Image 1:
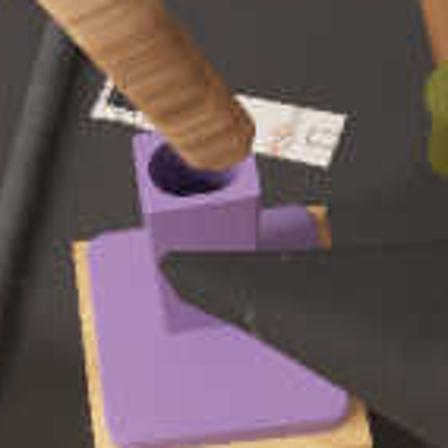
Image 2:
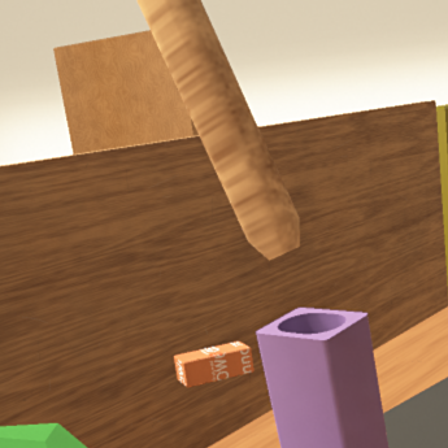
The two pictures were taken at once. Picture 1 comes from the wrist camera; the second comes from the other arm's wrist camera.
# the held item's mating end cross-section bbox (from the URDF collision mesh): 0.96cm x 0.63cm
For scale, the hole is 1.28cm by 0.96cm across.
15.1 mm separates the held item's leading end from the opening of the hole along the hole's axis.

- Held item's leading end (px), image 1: x=229, y=153
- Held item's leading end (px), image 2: x=284, y=253

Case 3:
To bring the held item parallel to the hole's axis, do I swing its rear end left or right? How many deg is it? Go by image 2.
Right, 14 degrees

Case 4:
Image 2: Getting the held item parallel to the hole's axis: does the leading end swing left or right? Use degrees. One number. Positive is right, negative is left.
-14

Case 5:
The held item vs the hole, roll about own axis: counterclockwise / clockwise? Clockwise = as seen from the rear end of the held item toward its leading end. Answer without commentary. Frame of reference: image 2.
Counterclockwise
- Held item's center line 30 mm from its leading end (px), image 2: x=202, y=73

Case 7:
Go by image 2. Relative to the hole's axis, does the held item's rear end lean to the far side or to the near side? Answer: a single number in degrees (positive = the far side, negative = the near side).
+14

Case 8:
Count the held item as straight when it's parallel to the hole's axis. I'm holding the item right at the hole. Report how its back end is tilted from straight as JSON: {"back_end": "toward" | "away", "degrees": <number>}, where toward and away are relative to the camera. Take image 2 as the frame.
{"back_end": "away", "degrees": 14}
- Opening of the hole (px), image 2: x=311, y=323
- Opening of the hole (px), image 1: x=195, y=164
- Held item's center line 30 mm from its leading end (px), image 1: x=130, y=35
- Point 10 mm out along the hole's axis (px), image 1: x=191, y=127
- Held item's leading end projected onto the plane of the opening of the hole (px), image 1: x=232, y=208
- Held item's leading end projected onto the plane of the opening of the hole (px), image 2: x=301, y=341

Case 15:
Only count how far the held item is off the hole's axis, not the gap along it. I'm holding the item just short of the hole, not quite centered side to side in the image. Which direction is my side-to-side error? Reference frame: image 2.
Leftward.

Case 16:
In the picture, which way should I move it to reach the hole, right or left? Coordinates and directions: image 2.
right

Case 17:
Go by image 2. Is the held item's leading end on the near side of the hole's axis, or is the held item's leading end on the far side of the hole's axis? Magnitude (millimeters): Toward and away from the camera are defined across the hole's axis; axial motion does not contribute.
Near side, 8.3 mm

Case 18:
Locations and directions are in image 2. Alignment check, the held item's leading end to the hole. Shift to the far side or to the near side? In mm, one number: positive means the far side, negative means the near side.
+8.3

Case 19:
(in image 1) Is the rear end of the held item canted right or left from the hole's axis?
Left

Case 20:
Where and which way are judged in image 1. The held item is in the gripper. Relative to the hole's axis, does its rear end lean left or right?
Left

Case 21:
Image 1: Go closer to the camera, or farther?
Farther.

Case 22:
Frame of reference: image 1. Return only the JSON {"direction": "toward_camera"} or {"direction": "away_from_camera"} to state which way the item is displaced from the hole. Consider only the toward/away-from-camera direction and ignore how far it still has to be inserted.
{"direction": "toward_camera"}
